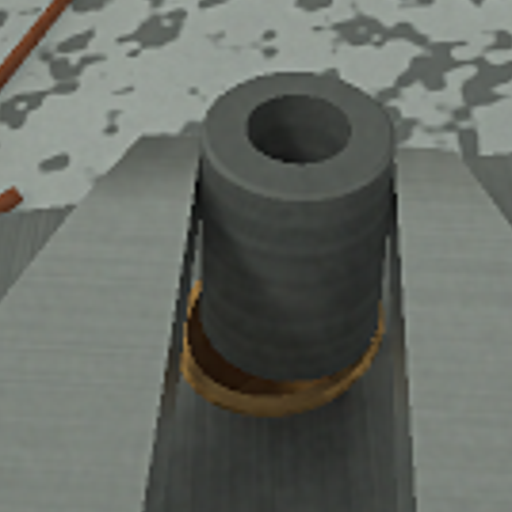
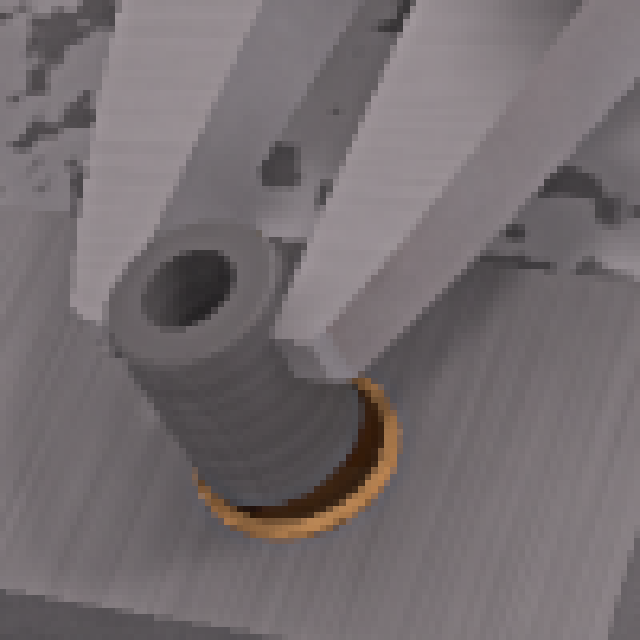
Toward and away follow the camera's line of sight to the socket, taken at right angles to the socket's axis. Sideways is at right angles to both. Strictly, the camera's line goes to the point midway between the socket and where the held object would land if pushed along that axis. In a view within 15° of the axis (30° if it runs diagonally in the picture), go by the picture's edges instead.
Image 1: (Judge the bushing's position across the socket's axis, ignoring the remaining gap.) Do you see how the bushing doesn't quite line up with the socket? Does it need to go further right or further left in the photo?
It needs to go further left.
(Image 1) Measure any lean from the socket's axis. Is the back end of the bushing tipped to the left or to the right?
right
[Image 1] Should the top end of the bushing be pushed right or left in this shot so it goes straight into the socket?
Left.
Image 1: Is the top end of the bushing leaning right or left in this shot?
Right.
